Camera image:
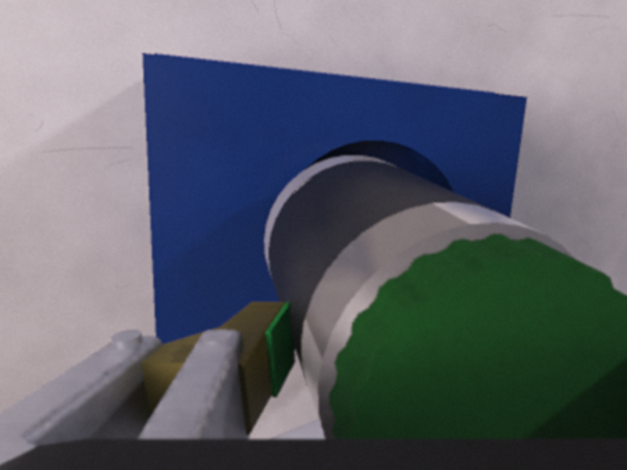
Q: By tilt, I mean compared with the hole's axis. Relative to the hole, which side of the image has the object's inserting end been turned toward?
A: Left

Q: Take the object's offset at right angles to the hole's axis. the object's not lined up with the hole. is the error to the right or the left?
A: to the left

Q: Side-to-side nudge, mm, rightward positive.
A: 9 mm

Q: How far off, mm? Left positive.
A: 9 mm

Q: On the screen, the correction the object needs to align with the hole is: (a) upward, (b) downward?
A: (b) downward

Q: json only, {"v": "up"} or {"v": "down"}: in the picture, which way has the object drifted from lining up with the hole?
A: {"v": "up"}
